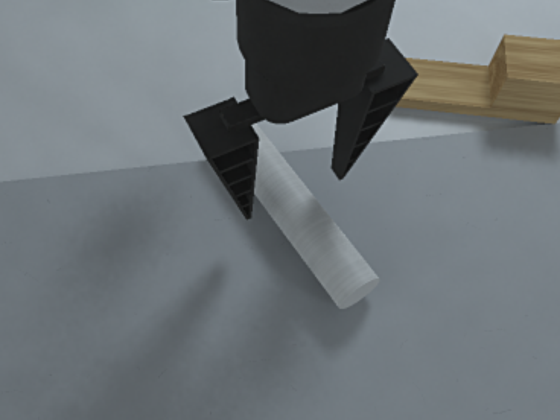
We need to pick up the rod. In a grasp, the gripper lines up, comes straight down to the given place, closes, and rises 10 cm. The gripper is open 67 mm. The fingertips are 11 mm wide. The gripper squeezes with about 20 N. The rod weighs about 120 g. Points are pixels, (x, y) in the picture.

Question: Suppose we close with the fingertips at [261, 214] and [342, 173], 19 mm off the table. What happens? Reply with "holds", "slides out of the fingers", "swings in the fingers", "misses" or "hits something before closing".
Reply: holds
